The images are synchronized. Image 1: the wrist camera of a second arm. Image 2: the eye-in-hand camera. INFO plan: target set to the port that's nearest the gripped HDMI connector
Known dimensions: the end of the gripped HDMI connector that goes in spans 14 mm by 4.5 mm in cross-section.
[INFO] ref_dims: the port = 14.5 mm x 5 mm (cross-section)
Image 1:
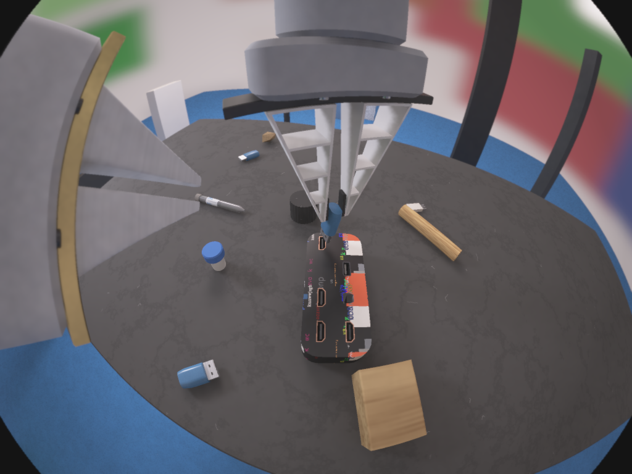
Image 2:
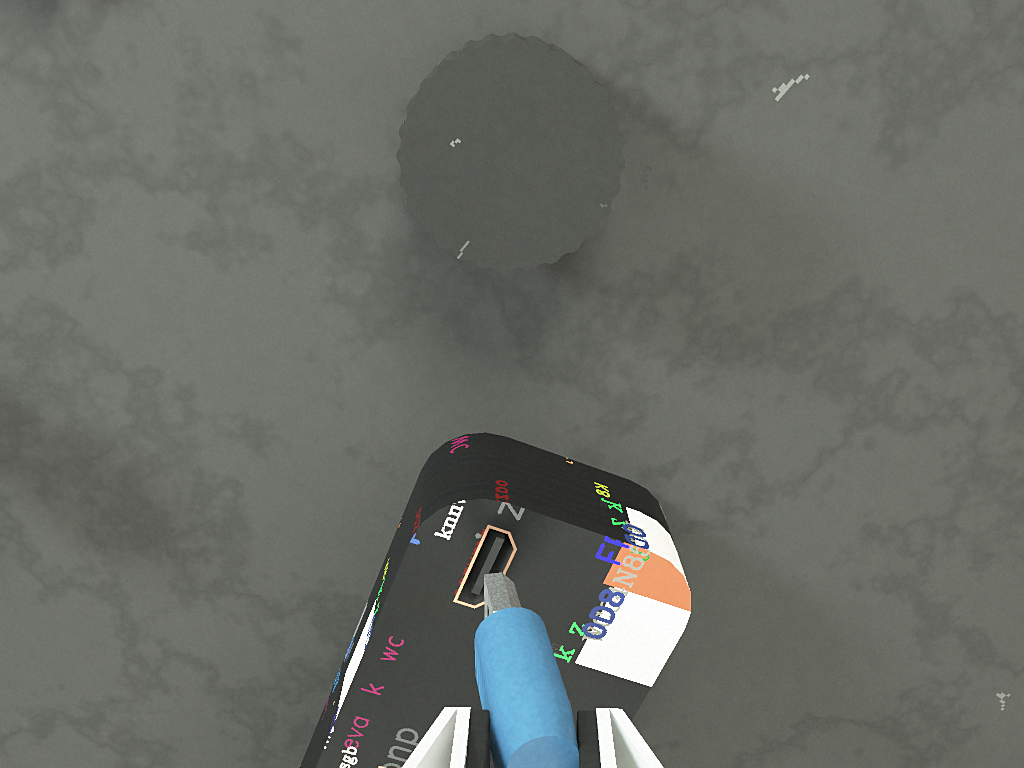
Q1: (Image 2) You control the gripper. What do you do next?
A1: Swing the gripped HDMI connector's back end 9° to the left and 2° nearer to the camera, pivoting on its tip. Turn it 22° clockwise, as seen from its back end. Move the gripped HDMI connector 0.0018 m to the left and 0.0014 m nearer to the camera. Then push it straight in.
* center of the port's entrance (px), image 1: [322, 242]
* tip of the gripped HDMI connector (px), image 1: [325, 237]
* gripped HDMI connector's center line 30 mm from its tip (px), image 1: [334, 210]
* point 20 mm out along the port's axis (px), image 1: [323, 226]
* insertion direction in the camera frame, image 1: [-0.04, 0.67, 0.74]
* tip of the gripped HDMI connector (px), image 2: [499, 609]
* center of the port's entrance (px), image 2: [487, 569]
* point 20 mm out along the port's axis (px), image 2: [487, 652]
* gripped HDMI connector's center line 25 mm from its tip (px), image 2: [532, 736]
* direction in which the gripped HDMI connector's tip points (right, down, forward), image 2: [-0.18, -0.42, 0.89]
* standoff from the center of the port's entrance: 0.0085 m
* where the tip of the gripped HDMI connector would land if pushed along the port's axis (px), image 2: [498, 576]
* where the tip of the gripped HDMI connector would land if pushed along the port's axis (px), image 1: [324, 243]
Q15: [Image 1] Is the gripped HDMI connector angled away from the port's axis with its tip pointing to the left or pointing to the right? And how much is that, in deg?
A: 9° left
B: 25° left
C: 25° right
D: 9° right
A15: A
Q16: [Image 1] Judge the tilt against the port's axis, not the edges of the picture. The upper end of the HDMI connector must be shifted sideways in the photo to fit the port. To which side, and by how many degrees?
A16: Left, 9°
